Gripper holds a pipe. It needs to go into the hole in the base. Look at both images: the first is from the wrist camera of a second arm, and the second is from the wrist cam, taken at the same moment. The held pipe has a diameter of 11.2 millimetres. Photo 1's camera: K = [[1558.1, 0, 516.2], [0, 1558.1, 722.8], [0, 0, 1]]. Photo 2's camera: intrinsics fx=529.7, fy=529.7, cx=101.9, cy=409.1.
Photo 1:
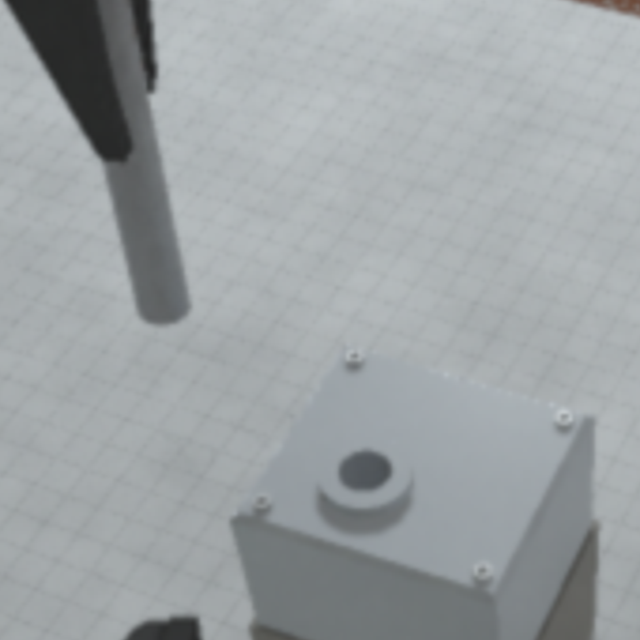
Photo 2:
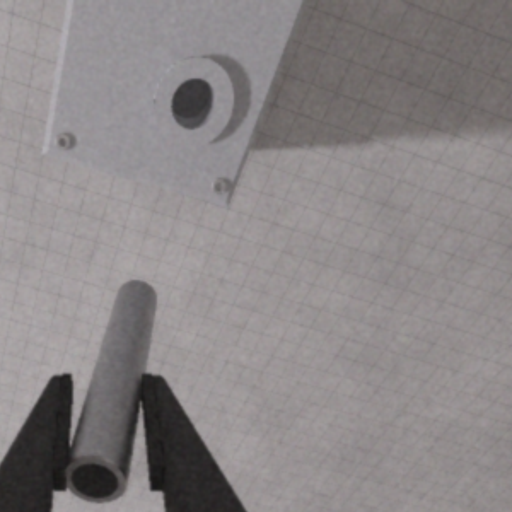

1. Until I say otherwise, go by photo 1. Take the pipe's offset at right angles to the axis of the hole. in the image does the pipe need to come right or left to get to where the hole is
right

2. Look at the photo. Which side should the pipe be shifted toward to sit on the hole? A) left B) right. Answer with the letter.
B

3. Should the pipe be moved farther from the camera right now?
No

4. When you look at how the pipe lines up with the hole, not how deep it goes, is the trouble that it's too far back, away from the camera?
Yes

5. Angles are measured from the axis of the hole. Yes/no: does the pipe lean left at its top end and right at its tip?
no

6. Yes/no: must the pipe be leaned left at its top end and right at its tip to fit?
yes

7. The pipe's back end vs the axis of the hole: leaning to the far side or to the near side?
Far side

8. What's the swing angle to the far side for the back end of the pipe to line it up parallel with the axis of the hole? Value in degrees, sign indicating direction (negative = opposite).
-5
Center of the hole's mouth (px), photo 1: (365, 471)
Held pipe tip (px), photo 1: (164, 308)
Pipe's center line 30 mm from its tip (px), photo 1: (136, 180)
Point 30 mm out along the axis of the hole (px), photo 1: (350, 370)
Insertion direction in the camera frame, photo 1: [0.02, 0.53, 0.85]
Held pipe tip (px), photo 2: (136, 299)
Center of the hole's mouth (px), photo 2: (193, 104)
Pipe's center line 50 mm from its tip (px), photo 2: (110, 411)
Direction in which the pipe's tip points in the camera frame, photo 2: [0.15, -0.60, 0.78]
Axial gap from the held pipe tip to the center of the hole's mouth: 29.2 mm
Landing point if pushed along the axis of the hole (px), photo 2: (137, 257)
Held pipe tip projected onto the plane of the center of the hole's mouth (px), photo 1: (191, 407)
